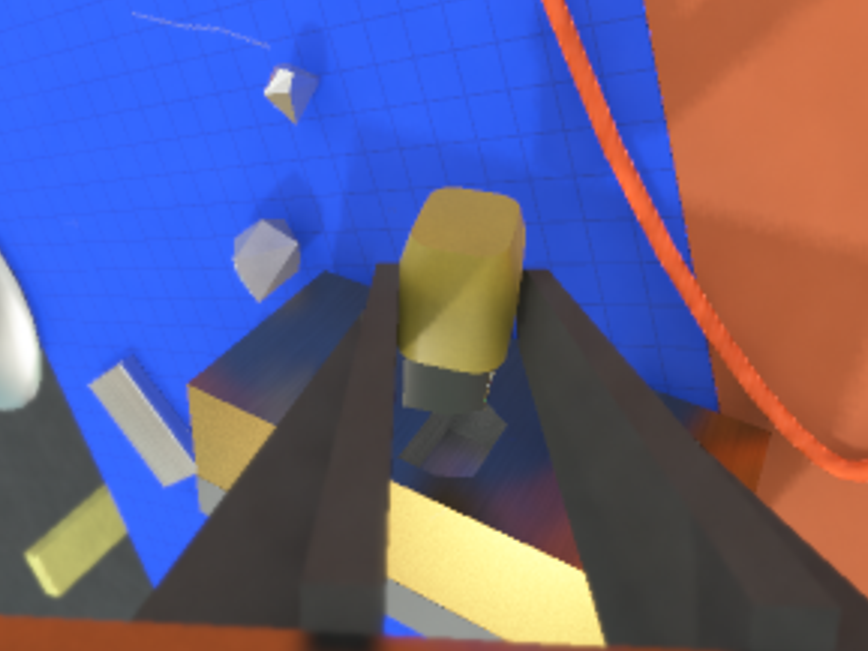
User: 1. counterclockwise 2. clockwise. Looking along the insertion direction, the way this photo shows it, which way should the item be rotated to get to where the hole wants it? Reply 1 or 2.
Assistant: 2
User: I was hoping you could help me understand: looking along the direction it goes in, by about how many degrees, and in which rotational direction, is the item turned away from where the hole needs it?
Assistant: 15° counterclockwise
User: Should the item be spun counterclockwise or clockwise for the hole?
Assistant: Clockwise
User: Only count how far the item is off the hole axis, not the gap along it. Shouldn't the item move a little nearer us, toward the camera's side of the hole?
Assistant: No
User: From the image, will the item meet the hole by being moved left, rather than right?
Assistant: No
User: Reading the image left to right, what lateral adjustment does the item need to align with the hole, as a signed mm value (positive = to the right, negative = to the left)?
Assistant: +1.7 mm
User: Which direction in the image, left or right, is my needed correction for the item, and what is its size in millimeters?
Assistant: Right, 1.7 mm
